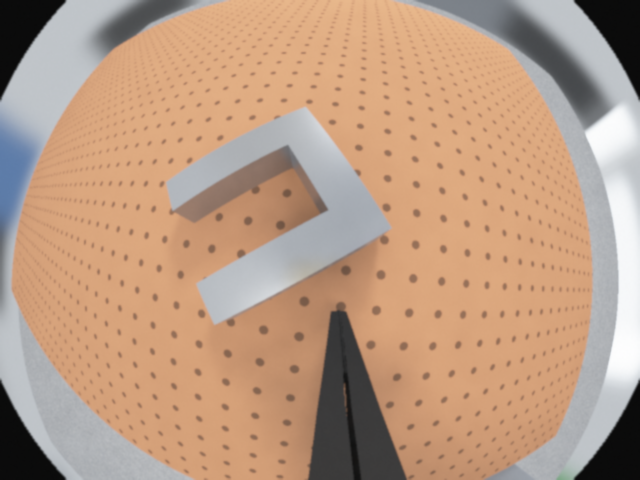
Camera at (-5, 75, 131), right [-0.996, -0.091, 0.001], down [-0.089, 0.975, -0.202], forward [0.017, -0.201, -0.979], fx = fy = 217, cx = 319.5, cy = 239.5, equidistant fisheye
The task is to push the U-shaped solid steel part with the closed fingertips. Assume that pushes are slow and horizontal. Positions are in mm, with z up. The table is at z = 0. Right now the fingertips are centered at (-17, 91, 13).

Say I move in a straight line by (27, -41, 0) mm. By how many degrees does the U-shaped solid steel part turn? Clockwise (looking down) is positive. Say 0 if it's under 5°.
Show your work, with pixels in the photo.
The push goes from (337, 315) to (295, 236).
In the photo, it goes mostly up.
The center of mass is at (276, 201).
The push's line passes through the center of mass.
Pushing up, through the center of mass, slides it with almost no turn.
Answer: 0

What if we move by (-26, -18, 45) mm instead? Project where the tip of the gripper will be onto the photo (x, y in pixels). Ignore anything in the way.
(423, 284)
